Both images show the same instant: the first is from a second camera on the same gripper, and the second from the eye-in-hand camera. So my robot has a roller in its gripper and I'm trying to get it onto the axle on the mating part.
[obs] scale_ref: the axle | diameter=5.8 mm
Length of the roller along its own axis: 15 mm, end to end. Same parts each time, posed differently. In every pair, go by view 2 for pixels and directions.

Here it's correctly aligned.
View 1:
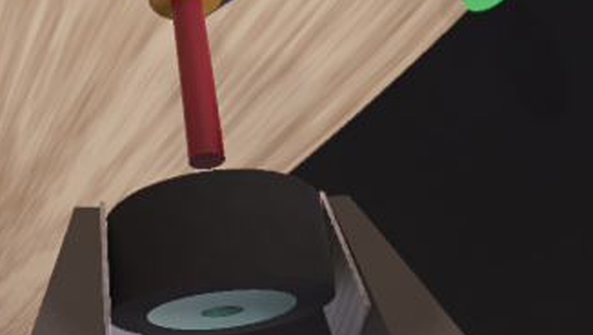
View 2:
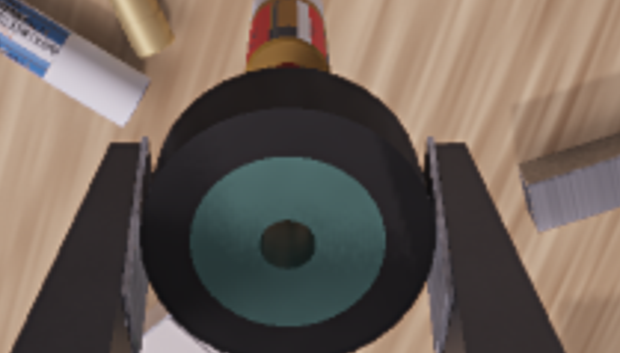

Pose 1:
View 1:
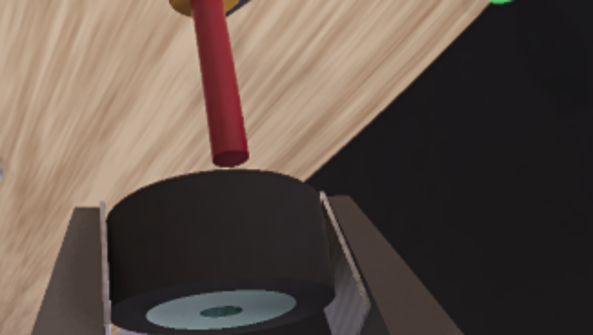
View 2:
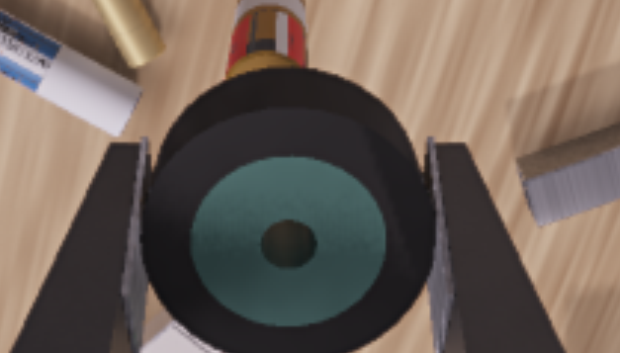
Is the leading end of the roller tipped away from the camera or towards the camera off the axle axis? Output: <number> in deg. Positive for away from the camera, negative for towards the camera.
1
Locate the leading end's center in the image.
(286, 188)

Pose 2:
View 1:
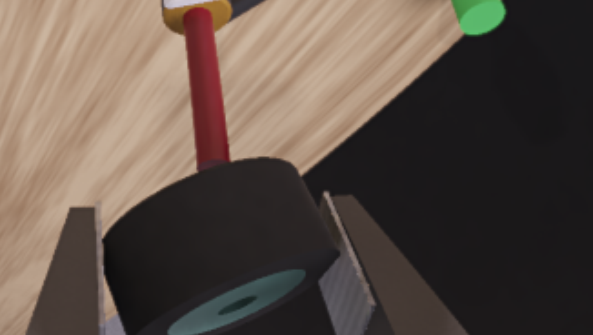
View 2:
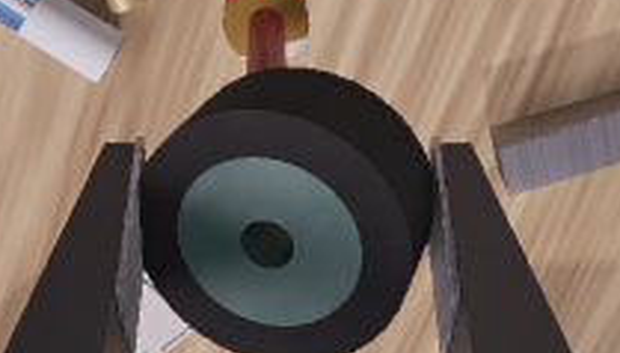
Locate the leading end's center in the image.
(306, 188)

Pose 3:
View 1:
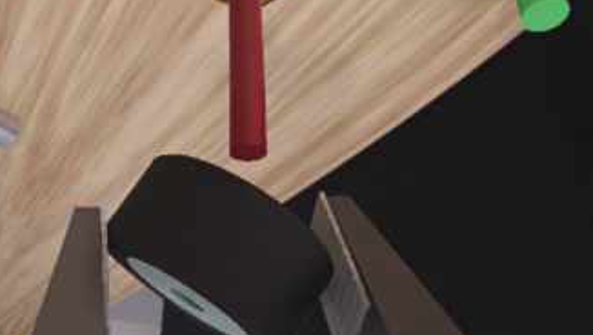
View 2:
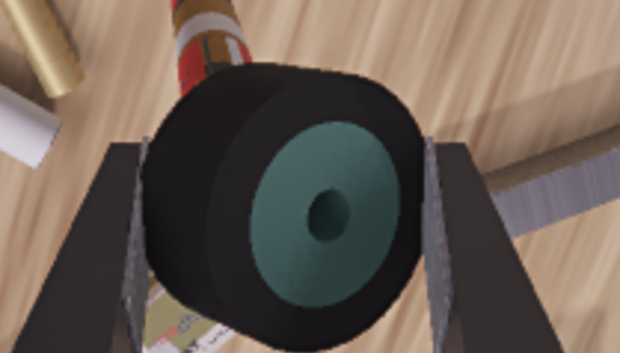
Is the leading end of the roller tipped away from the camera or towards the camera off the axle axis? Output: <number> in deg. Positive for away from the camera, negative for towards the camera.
2
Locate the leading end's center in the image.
(249, 192)
